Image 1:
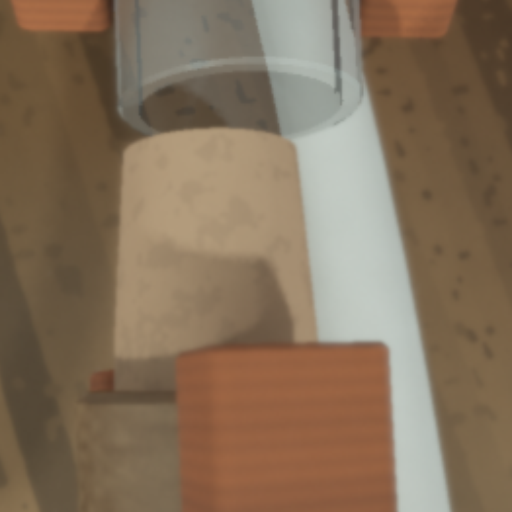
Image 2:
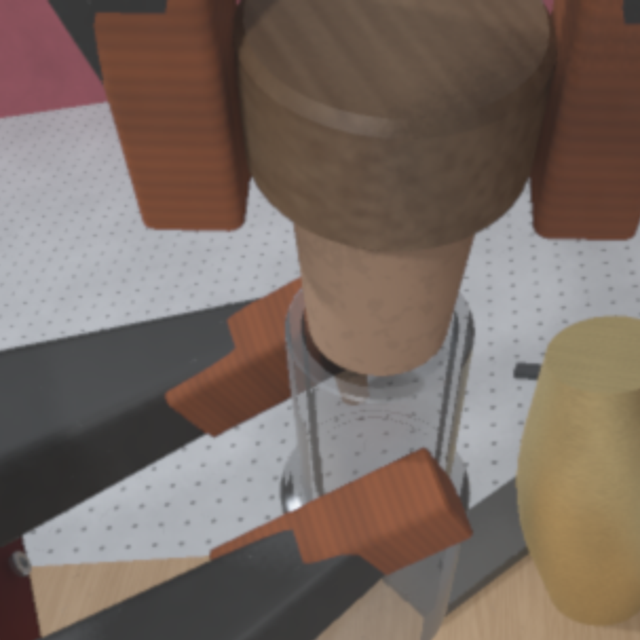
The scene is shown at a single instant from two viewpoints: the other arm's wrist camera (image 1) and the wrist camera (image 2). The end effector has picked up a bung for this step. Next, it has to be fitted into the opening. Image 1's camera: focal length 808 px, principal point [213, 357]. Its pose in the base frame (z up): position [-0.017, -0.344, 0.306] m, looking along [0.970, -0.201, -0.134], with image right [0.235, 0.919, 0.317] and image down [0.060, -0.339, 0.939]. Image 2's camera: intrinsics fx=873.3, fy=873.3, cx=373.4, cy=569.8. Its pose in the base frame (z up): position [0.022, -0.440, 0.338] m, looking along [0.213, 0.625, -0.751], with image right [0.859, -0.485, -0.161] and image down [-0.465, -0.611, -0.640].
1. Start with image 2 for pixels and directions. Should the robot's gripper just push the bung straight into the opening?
No. Move the bung 3.6 mm away from the camera. Then push it straight in.
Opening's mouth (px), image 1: [240, 110]
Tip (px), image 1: [210, 154]
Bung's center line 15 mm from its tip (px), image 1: [214, 303]
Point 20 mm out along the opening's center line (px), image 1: [248, 304]
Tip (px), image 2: [378, 319]
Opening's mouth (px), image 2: [380, 324]
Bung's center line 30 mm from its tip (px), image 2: [392, 94]
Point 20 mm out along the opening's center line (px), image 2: [384, 198]
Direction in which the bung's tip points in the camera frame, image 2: [-0.04, 0.45, 0.89]
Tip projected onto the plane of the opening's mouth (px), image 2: [377, 345]
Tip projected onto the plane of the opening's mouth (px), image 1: [208, 107]
